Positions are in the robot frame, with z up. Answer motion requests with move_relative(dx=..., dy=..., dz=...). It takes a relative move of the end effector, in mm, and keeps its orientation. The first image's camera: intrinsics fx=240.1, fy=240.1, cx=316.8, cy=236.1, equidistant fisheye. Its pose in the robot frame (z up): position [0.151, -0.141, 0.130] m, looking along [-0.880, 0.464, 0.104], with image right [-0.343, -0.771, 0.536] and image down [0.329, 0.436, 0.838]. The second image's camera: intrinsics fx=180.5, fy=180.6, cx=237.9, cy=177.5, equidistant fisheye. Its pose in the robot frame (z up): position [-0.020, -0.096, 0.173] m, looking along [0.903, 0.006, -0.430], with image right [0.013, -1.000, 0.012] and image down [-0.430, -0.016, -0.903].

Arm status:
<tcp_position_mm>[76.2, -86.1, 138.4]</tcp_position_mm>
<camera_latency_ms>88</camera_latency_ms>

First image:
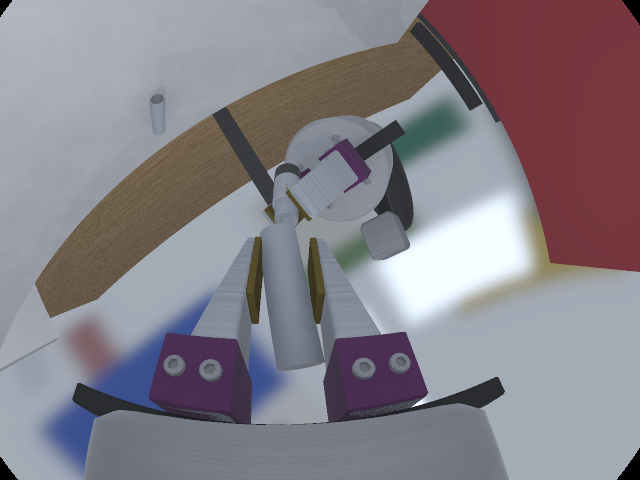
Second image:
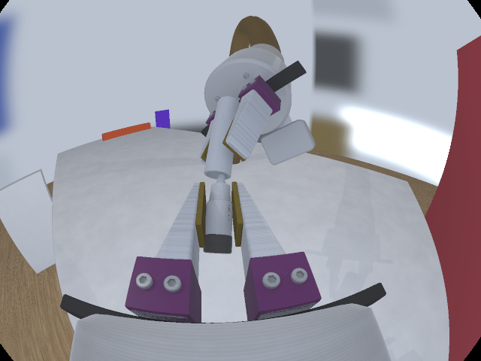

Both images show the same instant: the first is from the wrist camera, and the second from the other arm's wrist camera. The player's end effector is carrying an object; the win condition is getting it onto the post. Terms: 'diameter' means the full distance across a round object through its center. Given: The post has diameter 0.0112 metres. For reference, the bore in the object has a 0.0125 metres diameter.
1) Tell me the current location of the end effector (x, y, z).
[76.2, -86.1, 138.4]

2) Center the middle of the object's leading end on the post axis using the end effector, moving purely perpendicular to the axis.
move_relative(dx=-1.5, dy=-2.6, dz=1.8)
